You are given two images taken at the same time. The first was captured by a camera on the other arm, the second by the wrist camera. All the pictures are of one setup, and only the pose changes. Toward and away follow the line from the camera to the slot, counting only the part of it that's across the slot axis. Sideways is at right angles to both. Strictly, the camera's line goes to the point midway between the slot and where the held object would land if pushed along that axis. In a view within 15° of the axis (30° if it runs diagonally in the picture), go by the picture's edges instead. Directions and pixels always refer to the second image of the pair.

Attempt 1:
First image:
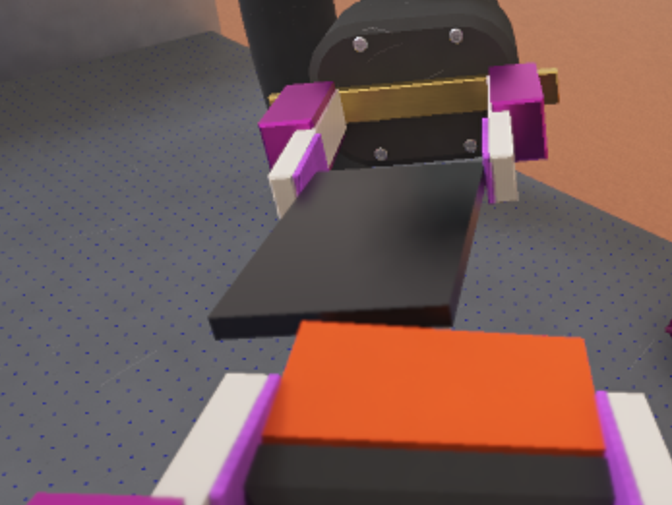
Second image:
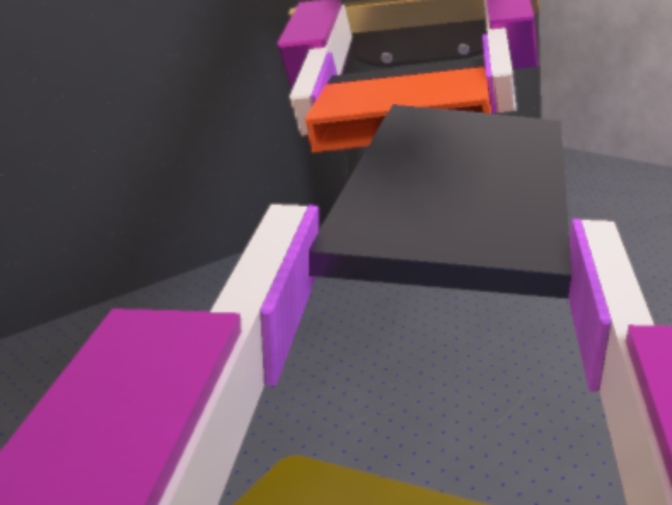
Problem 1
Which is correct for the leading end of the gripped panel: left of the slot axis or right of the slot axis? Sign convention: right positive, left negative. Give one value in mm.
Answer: 22

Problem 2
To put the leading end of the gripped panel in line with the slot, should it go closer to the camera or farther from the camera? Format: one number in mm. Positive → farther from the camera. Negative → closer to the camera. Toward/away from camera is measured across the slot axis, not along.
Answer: 7

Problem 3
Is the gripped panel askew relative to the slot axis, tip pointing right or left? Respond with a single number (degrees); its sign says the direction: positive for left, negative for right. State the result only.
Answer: -5.2

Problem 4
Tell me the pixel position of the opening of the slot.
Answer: (399, 125)

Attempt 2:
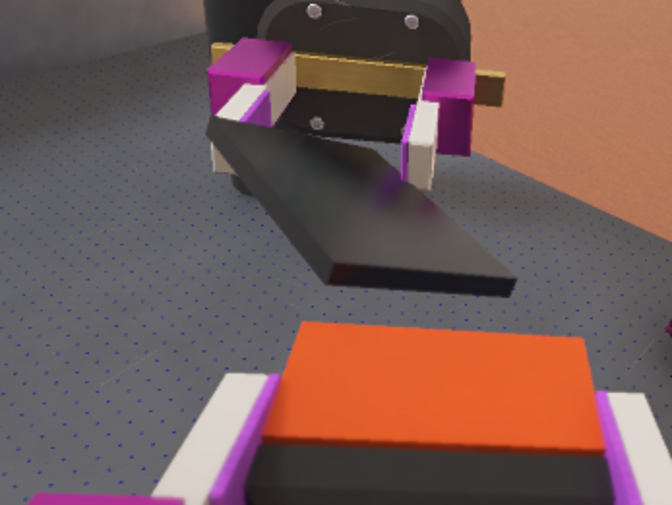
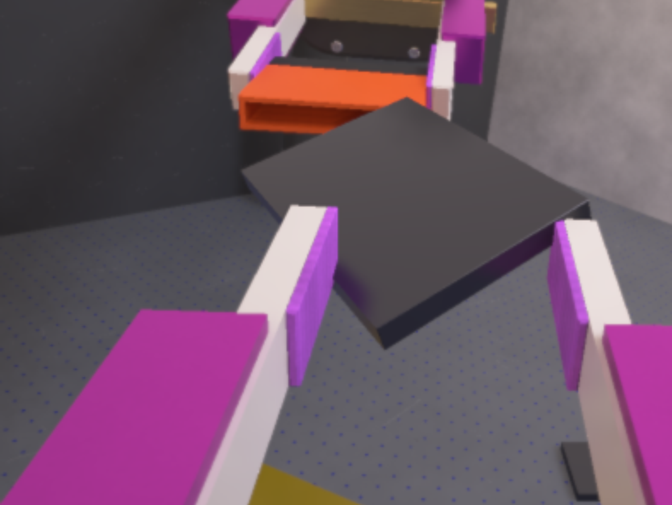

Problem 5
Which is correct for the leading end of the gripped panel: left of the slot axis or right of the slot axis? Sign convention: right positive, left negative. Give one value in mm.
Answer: 3

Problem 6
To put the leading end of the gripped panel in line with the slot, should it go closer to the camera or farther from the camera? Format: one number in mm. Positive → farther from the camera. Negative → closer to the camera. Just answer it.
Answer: 4

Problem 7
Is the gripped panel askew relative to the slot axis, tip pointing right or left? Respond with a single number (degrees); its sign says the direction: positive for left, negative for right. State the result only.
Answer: 27.1

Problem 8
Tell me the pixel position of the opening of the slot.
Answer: (331, 118)

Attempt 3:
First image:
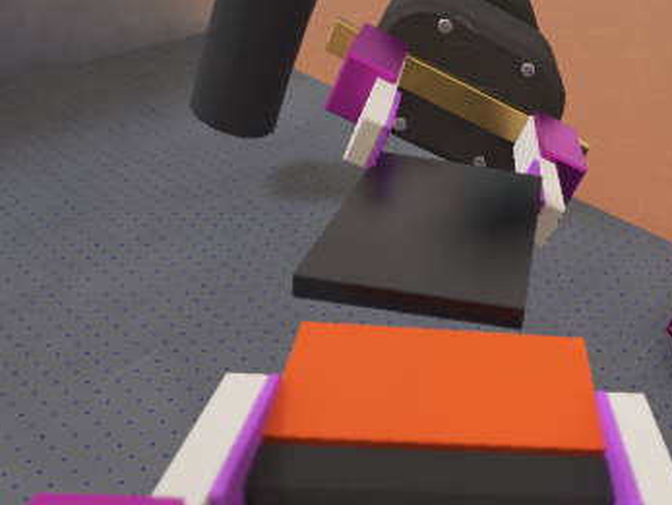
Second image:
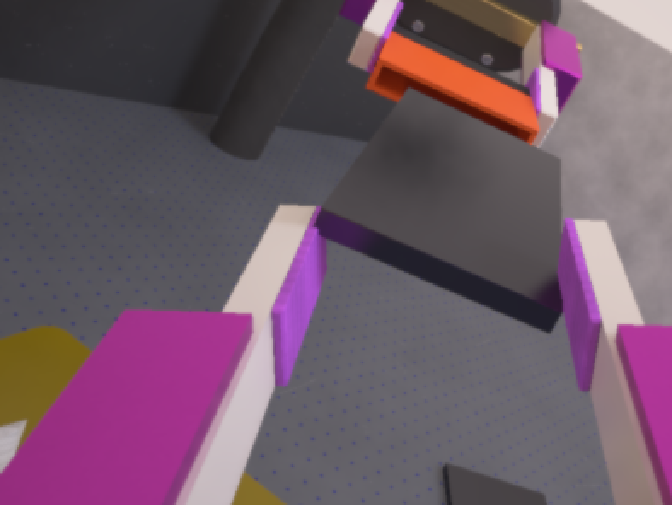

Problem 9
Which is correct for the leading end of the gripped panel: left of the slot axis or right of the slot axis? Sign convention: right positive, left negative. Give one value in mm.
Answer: 8

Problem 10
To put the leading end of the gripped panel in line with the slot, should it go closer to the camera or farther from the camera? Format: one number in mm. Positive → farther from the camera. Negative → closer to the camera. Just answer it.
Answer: -1

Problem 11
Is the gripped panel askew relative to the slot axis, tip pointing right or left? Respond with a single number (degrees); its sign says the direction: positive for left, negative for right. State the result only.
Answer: -6.6

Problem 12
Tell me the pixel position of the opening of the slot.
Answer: (454, 110)

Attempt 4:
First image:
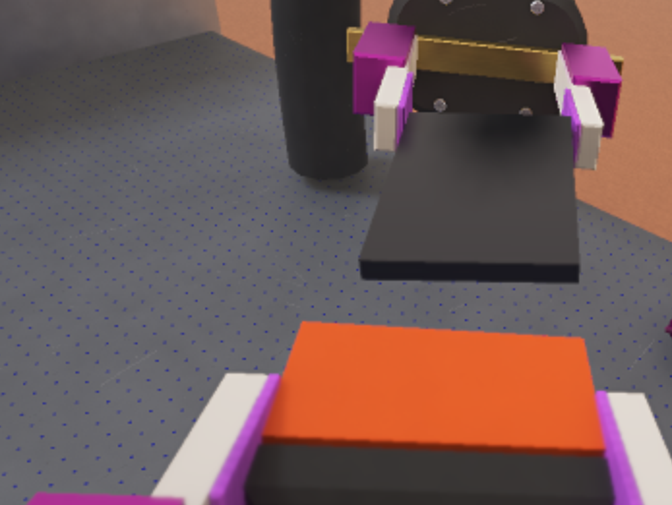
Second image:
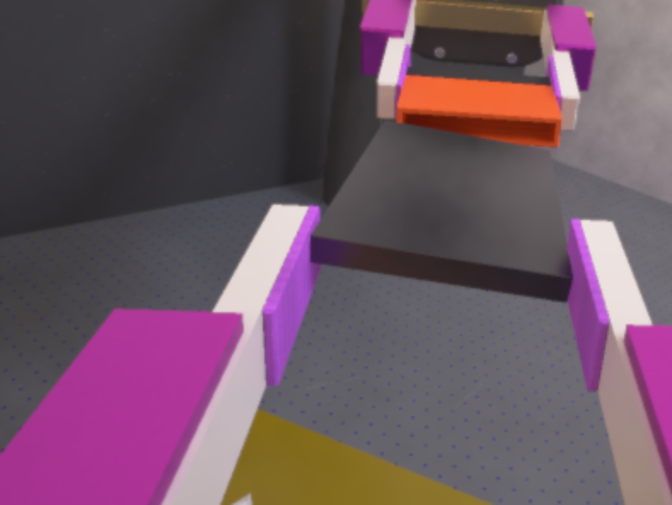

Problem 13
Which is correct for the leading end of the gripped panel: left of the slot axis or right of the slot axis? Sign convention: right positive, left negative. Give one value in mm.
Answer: -4

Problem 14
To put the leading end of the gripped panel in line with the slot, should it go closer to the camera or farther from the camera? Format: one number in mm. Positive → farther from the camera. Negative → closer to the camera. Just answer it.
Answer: 5

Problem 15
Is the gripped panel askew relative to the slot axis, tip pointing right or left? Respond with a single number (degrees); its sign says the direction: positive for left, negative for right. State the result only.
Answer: -2.8

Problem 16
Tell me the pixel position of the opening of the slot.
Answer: (479, 128)
